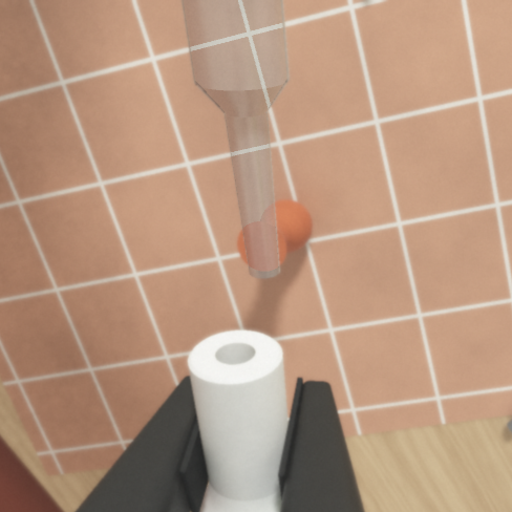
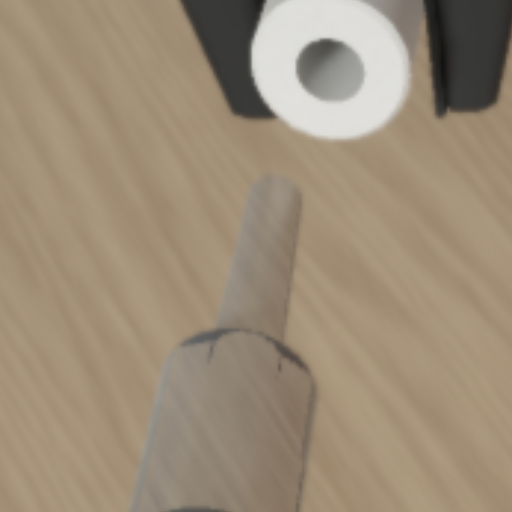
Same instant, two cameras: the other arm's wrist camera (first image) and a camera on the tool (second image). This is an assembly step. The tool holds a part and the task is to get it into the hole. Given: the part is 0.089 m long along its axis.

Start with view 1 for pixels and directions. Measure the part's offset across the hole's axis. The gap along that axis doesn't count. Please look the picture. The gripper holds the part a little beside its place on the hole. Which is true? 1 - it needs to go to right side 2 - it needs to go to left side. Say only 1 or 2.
2

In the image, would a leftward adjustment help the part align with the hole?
Yes

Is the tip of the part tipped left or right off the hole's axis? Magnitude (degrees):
right, 1 degree

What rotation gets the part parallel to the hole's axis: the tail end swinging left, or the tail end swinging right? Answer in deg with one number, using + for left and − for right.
-1

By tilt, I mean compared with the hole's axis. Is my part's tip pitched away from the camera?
No.

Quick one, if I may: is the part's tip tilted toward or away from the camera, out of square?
Toward

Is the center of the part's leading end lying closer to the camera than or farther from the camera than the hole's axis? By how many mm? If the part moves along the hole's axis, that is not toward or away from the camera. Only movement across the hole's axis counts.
farther, 4 mm

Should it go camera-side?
Yes.
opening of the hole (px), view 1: [235, 353]
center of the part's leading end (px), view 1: [264, 271]
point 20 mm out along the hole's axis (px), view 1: [213, 187]
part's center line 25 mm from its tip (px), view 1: [236, 31]
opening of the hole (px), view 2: [330, 70]
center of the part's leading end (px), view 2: [276, 197]
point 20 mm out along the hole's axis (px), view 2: [289, 230]
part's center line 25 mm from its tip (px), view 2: [230, 439]
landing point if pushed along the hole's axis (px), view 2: [293, 134]
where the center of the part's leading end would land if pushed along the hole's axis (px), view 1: [270, 333]

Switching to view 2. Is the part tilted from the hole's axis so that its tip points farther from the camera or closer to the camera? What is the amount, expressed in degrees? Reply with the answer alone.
closer, 1 degree
